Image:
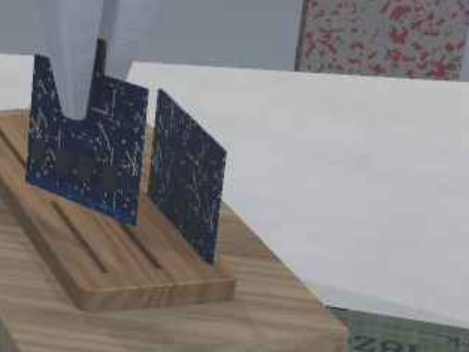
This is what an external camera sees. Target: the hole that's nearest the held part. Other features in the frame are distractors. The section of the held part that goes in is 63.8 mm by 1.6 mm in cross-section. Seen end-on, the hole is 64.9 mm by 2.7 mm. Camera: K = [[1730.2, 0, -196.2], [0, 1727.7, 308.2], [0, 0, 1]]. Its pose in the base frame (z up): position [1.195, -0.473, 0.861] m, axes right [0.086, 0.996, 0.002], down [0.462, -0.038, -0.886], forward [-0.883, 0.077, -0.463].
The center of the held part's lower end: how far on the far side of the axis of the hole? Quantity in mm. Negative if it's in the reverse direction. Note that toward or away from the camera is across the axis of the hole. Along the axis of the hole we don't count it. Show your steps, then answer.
Lower end at [78, 203], hole at [77, 235]
Gap along the axis ≈ 12.4 mm
Pushed straight in, it lands at [75, 233]
Its miss has a component of 2.0 px away from the camera
Scale that way ≈ 1.12 px/mm
Offset = 2.0 / 1.12 = 1.8 mm
Final answer: +1.8
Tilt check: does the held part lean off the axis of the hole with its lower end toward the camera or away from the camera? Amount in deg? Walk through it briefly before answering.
If it were straight, the held part would be seen about 66° from end-on
It's seen about 74° from end-on
Its back end leans 74 - 66 = 8° away from the camera, so its lower end points toward the camera
Final answer: Toward, 8°
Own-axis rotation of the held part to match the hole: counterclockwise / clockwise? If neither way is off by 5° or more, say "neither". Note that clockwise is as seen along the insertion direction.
Clockwise
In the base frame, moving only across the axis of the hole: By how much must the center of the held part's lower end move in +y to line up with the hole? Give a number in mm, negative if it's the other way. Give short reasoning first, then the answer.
Move right ≈ 0.7 mm, along [0.26, 0.97, 0.00]
Move away from the camera ≈ -1.8 mm, along [-0.97, 0.26, 0.00]
y: 0.7 × 0.97 + -1.8 × 0.26 = 0.2 mm
Final answer: +0.2
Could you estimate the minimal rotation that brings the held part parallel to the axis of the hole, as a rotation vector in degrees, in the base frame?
[2, 7, 0]
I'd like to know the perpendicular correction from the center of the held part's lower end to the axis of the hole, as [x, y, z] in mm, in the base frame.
[1.9, 0.3, 0.0]
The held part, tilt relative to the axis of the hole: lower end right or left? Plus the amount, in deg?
0°
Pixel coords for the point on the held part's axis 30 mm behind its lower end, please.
[84, 124]
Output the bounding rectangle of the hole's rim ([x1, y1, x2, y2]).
[48, 200, 109, 273]
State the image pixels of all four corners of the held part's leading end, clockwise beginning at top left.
[26, 182], [30, 182], [133, 225], [130, 225]
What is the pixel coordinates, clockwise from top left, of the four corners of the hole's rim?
[48, 201], [54, 200], [109, 272], [102, 273]
